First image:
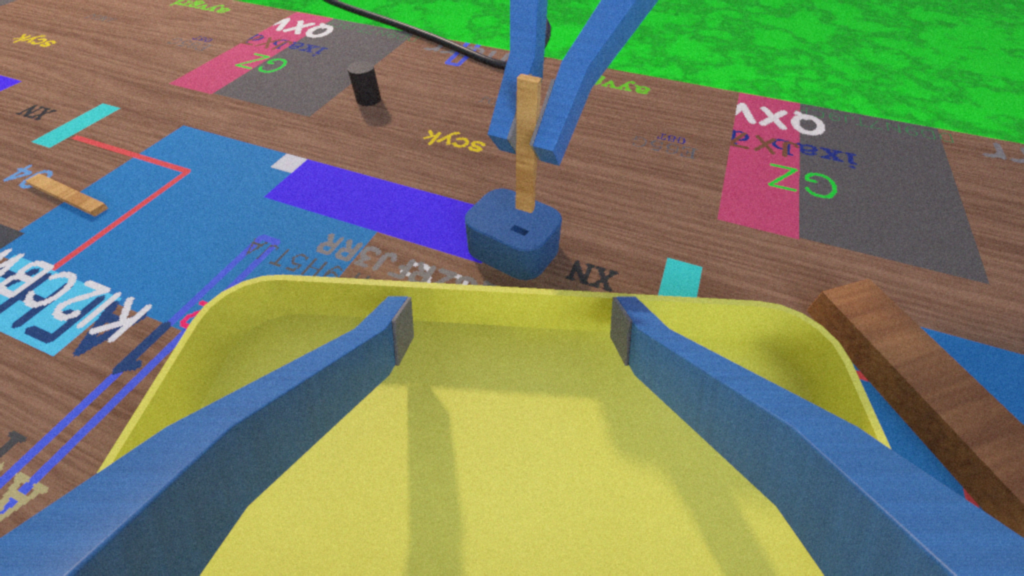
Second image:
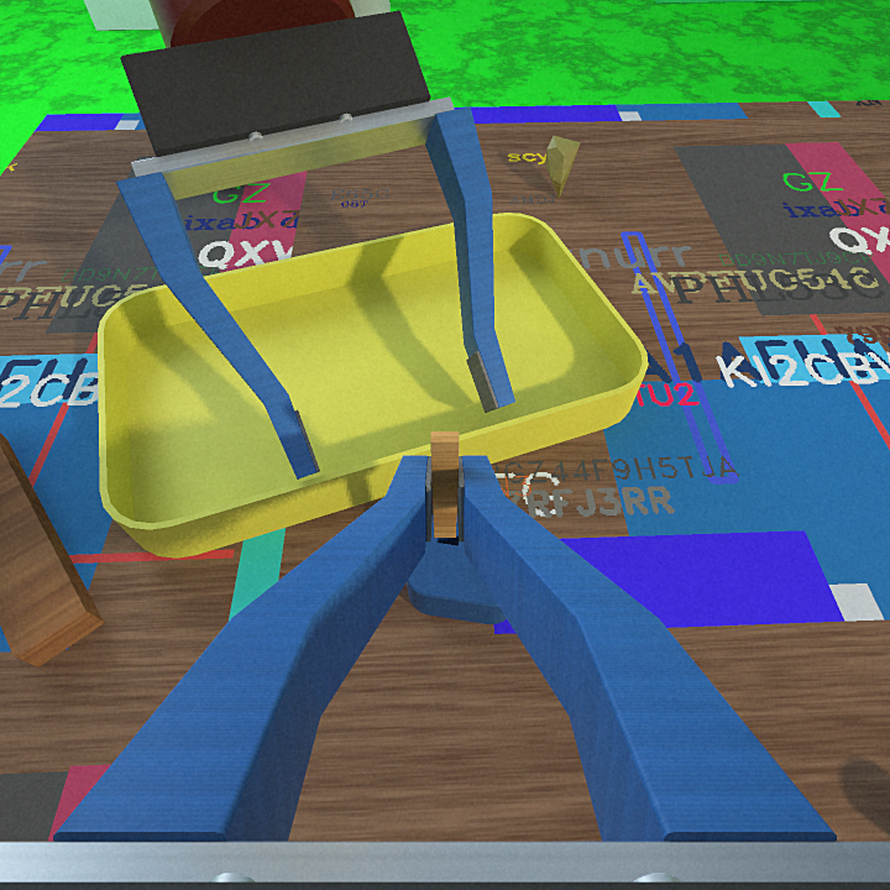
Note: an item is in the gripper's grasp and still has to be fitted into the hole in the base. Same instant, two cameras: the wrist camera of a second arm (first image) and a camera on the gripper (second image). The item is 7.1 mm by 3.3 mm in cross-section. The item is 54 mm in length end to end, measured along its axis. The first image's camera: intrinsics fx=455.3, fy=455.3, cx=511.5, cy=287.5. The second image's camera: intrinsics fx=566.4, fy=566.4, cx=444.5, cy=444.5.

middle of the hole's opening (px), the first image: (519, 230)
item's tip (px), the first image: (525, 208)
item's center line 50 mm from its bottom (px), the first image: (528, 89)
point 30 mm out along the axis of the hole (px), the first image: (520, 171)
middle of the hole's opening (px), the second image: (448, 539)
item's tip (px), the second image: (444, 533)
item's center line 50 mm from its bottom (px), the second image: (444, 445)
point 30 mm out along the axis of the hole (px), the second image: (448, 495)
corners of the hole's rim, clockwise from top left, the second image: (438, 533), (459, 536), (458, 545), (436, 542)
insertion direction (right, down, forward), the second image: [0.00, 0.58, 0.82]
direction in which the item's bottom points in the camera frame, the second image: [0.00, 0.58, 0.82]
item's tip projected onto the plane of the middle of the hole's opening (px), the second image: (444, 546)
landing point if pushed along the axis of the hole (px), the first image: (524, 227)
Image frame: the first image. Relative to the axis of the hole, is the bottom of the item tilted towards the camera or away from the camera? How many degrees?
0°
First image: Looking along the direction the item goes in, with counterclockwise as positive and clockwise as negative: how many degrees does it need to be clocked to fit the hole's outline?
-9°
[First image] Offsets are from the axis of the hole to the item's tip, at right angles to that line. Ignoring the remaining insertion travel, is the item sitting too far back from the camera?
Yes.
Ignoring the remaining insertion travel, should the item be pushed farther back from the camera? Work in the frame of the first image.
No.
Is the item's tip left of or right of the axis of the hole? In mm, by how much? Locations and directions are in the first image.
right, 2.1 mm
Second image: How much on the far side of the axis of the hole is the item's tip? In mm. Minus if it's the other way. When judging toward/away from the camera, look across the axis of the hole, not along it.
-2.7
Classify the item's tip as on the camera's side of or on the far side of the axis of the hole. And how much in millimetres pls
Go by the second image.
camera's side, 2.7 mm
